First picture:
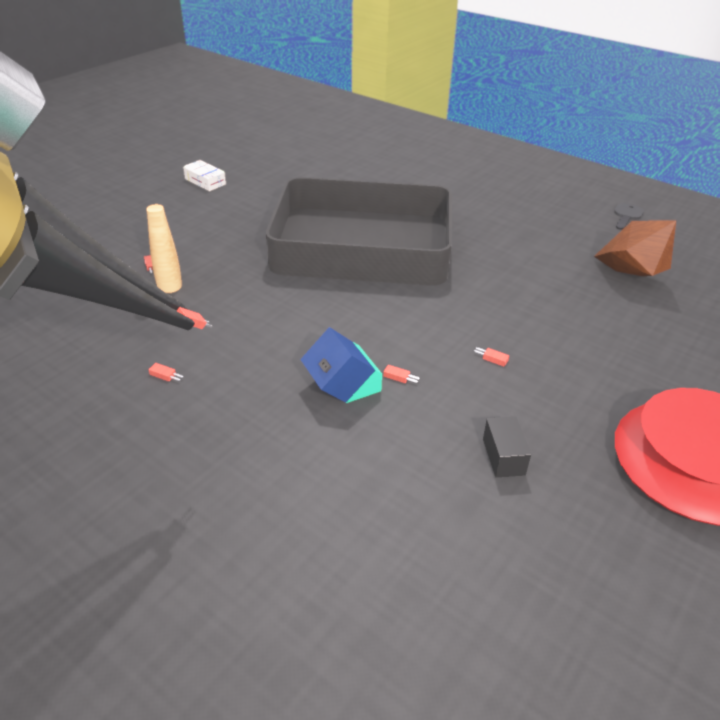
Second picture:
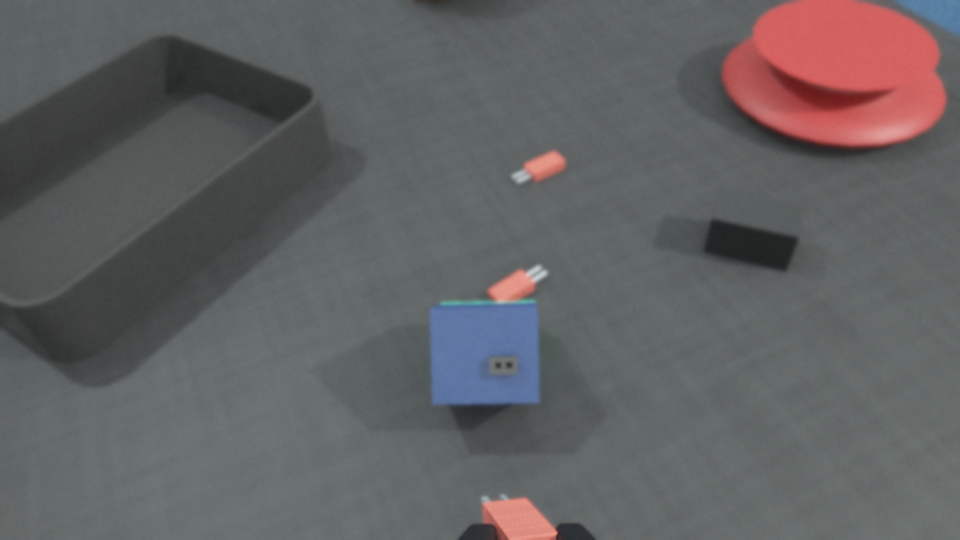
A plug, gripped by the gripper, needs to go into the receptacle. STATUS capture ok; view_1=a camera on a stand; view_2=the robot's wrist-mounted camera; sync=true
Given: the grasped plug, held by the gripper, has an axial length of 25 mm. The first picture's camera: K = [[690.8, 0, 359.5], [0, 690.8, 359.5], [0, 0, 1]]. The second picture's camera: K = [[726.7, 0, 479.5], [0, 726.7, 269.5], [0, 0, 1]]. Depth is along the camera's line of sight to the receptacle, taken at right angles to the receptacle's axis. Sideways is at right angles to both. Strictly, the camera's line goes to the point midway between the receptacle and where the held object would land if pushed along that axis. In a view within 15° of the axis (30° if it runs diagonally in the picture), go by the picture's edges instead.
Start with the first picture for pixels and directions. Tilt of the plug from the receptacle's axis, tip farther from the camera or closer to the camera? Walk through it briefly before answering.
Tip at [210, 324]
10 mm back along its center line: [198, 320]
If it were straight, that would be at [196, 317]
The difference has a component of 2.7 px closer to the camera
At about 1.0 px/mm, that's 2.7 / 1.0 = 2.7 mm
Its tail end leans asin(2.7 / 10) = 16° that way, so its tip points farther from the camera
Final answer: Farther
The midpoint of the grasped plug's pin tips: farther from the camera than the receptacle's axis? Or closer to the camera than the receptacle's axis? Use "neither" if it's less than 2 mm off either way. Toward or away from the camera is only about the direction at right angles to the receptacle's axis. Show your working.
Tip at [210, 324], receptacle at [324, 364]
Gap along the axis ≈ 89.5 mm
Pushed straight in, it lands at [311, 378]
Its miss has a component of 4.6 px farther from the camera
Scale that way ≈ 1.04 px/mm
Offset = 4.6 / 1.04 = 4.4 mm
Final answer: Farther
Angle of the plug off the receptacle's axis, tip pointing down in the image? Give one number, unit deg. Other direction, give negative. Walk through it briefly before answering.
Tip at [210, 324]
10 mm back along its center line: [198, 320]
If it were straight, that would be at [196, 317]
The difference has a component of 2.1 px down in the image
At about 1.8 px/mm, that's 2.1 / 1.8 = 1.2 mm
Its tail end leans asin(1.2 / 10) = 7° that way, so its tip points up in the image
Final answer: -7
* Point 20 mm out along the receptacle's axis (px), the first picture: [304, 353]
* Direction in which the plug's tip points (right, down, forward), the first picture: [0.45, 0.16, 0.88]
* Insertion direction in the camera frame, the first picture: [0.59, 0.36, 0.72]
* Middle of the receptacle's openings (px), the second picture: [503, 365]
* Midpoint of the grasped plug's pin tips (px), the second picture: [493, 498]
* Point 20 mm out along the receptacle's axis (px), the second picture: [502, 375]
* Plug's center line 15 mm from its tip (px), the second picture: [515, 527]
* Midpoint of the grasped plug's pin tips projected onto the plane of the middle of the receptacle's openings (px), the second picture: [503, 406]
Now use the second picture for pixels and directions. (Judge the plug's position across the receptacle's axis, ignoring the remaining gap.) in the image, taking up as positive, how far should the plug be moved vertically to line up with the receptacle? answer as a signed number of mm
+12.8 mm
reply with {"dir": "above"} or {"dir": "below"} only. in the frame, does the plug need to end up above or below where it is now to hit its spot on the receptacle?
{"dir": "above"}
